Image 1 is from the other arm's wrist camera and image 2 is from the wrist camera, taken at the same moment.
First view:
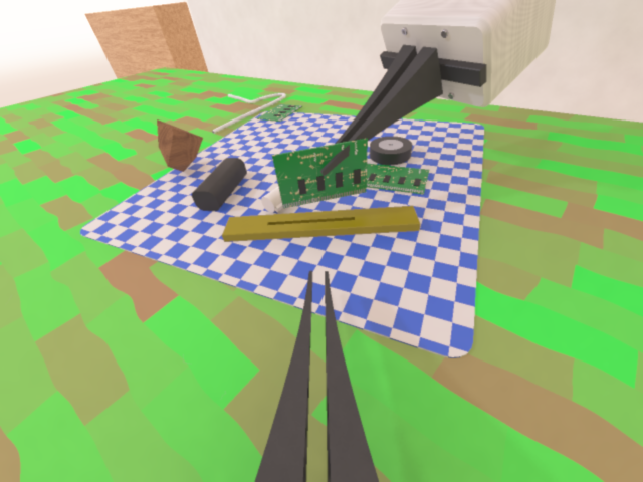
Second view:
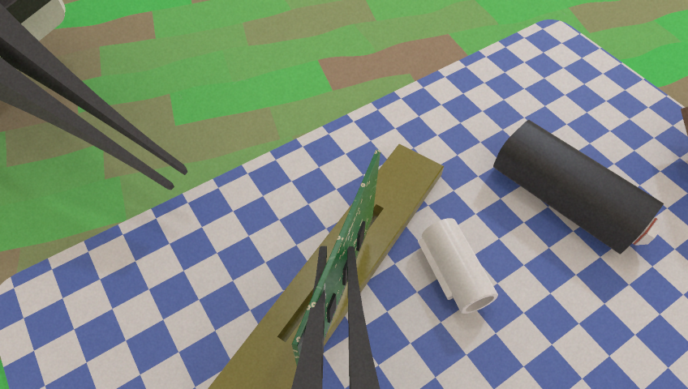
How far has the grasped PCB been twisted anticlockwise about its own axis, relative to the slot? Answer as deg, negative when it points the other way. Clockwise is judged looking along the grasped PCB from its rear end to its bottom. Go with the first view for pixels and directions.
+13
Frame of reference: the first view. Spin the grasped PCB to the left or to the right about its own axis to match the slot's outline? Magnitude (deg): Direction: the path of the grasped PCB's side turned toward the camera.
13 deg left
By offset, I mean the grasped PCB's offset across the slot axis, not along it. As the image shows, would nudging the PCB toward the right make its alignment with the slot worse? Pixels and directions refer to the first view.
Yes
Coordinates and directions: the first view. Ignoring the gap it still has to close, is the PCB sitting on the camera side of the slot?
No
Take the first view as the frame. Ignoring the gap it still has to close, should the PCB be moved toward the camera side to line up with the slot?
Yes
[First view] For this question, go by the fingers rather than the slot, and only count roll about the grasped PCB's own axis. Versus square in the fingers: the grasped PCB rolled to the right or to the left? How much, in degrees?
20 deg left
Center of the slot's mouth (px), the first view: (310, 221)
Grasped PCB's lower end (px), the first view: (325, 199)
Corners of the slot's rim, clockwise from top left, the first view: (267, 222), (354, 216), (354, 219), (267, 225)
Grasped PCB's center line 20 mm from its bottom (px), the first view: (323, 177)
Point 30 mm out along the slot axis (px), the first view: (306, 188)
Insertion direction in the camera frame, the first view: [0.09, 0.74, 0.67]
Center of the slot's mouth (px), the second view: (334, 267)
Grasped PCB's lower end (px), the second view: (340, 294)
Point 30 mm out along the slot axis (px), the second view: (334, 229)
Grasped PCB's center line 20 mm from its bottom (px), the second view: (340, 270)
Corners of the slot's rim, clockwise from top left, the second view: (376, 204), (383, 208), (285, 342), (277, 336)
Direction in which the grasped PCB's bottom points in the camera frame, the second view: [-0.01, 0.56, 0.83]
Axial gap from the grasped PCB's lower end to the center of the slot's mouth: 11.9 mm
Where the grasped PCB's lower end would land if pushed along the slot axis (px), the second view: (339, 306)
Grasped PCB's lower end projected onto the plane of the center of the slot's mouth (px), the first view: (326, 211)
